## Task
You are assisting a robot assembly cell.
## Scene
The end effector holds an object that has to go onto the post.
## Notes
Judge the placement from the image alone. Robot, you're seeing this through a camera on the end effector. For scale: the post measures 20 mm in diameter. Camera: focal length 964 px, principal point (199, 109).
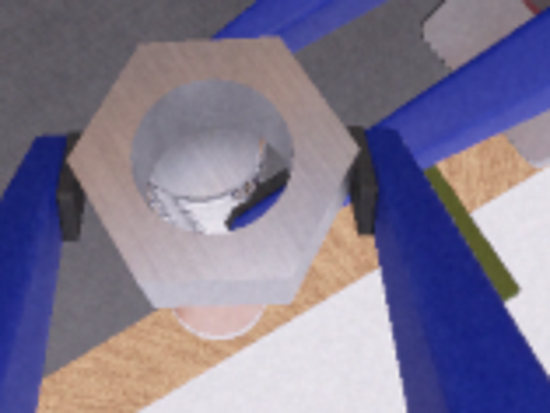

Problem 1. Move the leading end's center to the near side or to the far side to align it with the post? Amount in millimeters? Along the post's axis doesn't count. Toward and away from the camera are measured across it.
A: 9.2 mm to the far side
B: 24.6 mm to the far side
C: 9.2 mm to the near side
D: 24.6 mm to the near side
A

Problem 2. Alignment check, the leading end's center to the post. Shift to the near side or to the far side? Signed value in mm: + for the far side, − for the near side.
9.2

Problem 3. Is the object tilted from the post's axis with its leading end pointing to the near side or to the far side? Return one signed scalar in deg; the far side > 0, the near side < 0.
-2

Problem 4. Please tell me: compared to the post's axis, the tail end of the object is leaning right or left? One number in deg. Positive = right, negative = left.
-2

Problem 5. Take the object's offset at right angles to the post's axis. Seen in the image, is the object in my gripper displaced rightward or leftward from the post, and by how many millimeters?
Rightward, 2.2 mm

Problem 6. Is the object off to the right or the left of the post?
It's off to the right.
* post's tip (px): (198, 137)
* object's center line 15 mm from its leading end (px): (212, 159)
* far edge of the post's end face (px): (193, 81)
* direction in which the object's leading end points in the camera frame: [0.08, 0.37, 0.92]
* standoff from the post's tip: 1.9 mm
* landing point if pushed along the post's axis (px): (220, 196)
